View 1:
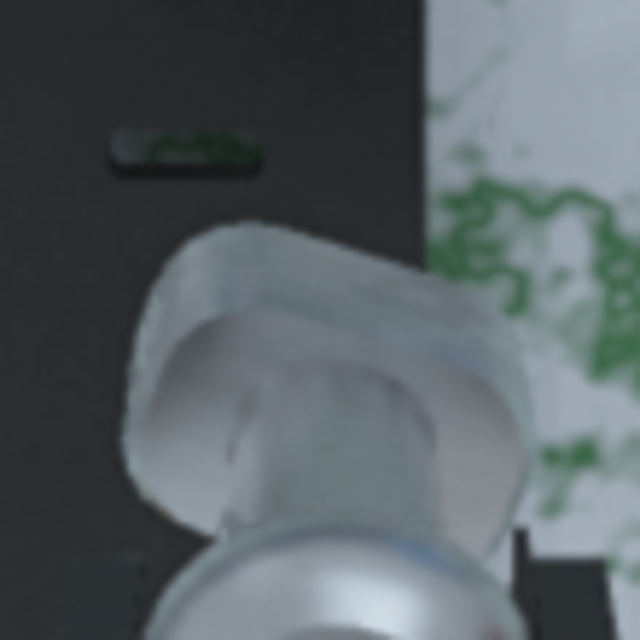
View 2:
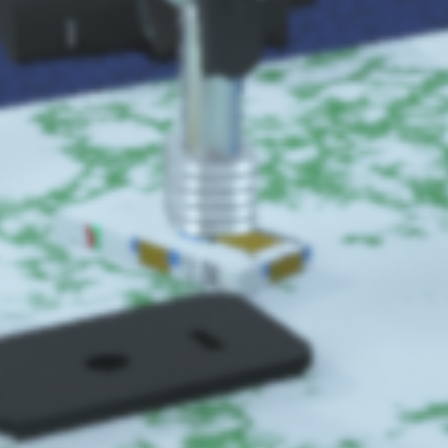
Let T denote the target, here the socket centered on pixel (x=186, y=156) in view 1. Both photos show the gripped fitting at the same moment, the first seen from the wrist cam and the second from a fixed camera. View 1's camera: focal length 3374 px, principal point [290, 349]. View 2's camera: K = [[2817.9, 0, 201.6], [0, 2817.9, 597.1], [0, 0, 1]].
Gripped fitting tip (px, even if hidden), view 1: [328, 343]
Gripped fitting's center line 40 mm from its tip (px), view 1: [334, 582]
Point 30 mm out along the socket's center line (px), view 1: [171, 311]
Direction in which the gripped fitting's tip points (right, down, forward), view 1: [0.00, -0.37, 0.93]
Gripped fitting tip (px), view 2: [209, 238]
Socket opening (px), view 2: [206, 340]
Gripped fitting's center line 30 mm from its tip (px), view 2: [211, 97]
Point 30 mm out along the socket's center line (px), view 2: [201, 208]
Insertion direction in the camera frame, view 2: [0.04, 0.89, 0.46]
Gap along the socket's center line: 2.76 cm
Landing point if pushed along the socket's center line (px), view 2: [214, 360]
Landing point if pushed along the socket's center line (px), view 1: [327, 197]
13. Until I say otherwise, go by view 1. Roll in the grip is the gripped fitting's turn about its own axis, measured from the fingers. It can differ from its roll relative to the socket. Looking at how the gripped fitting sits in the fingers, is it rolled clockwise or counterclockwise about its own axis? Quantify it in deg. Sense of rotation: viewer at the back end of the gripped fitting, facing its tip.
Clockwise, 19°
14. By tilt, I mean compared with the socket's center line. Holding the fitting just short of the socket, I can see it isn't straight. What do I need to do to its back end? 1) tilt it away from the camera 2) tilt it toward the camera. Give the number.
1
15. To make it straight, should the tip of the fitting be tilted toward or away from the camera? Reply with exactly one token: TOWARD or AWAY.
TOWARD
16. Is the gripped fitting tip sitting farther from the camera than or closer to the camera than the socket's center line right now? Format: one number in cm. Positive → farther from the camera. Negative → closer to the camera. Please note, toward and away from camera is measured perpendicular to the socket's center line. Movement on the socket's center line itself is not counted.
0.31
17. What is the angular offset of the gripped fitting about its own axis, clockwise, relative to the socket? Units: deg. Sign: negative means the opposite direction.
19
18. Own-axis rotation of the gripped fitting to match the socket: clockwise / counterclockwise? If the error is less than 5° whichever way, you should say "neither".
Counterclockwise
